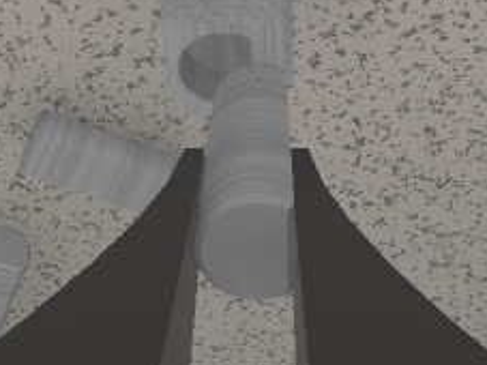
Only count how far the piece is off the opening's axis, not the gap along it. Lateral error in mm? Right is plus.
6 mm
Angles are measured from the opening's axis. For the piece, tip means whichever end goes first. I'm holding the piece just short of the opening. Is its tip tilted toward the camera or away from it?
Away from the camera.
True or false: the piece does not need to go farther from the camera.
True
